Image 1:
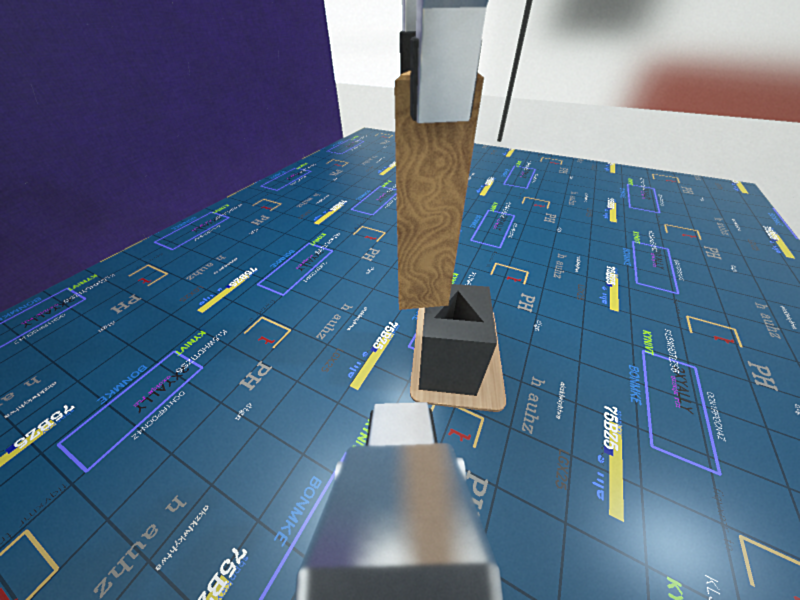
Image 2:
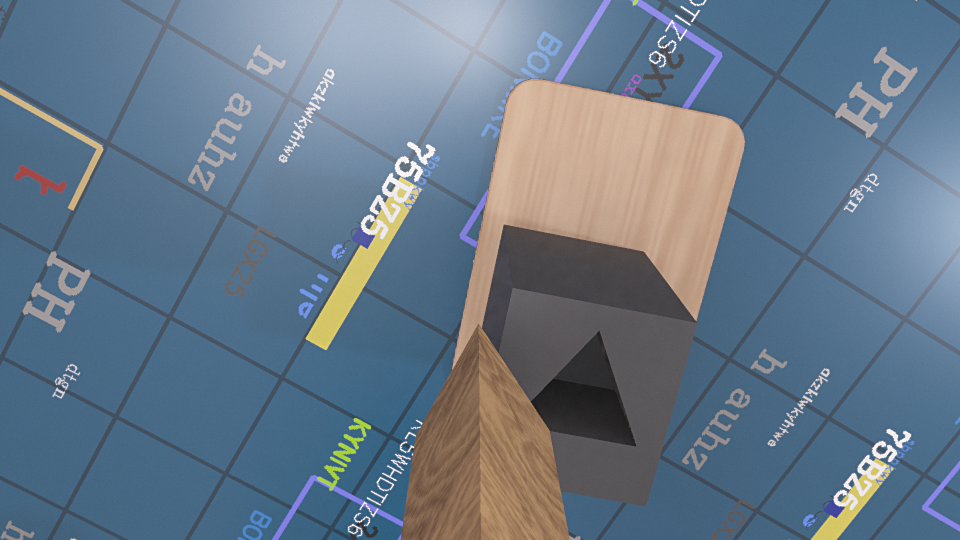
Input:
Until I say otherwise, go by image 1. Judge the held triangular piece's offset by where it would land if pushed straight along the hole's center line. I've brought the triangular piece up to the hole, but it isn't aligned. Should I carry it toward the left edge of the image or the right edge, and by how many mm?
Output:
The right edge, 25.1 mm
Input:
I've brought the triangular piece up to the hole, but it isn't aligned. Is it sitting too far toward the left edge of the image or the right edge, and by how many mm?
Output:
The left edge, 25.1 mm
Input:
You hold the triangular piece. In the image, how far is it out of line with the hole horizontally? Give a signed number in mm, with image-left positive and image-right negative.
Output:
+25.1 mm
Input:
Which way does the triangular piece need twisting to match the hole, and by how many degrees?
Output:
Clockwise, 13°
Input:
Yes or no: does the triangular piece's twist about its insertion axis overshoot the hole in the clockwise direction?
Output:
No
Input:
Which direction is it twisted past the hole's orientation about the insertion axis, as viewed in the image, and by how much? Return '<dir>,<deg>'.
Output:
counterclockwise,13
